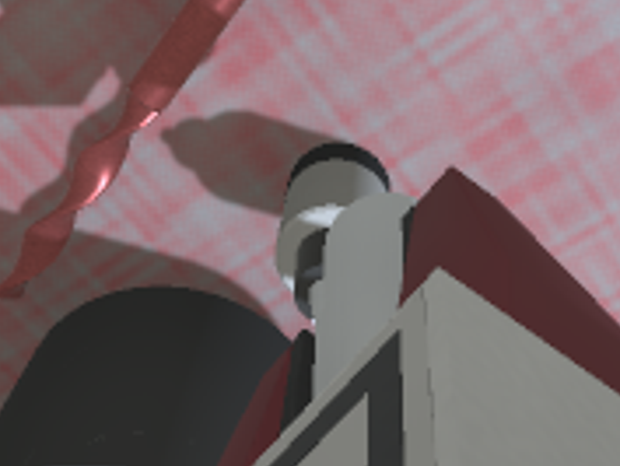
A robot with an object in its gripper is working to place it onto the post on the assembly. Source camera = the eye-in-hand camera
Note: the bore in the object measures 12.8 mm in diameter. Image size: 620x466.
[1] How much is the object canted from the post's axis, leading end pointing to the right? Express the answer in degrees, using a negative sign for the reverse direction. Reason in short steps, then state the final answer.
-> Leading end at (387, 247)
10 mm back along its center line: (392, 291)
If it were straight, that would be at (387, 288)
The difference has a component of 5.0 px to the right
At about 8.94 px/mm, that's 5.0 / 8.94 = 0.6 mm
Its back end leans asin(0.6 / 10) = 3° that way, so its leading end points to the left
Answer: -3

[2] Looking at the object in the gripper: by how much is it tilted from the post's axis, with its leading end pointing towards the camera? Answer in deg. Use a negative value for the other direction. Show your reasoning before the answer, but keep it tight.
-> If it were straight, the object would be seen about 28° from end-on
It's seen about 30° from end-on
Its back end leans 30 - 28 = 2° further from the camera, so its leading end points nearer to the camera
Answer: +2

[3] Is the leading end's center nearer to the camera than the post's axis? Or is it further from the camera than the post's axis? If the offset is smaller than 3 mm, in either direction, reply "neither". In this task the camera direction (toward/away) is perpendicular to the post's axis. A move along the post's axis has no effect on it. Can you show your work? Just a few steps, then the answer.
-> Leading end at (387, 247), post at (326, 321)
Gap along the axis ≈ 9.4 mm
Pushed straight on, it lands at (386, 213)
Its miss has a component of 111.3 px nearer to the camera
Scale that way ≈ 6.51 px/mm
Offset = 111.3 / 6.51 = 17.1 mm
Answer: Nearer
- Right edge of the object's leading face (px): (448, 248)
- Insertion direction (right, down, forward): [0.01, -0.45, 0.89]
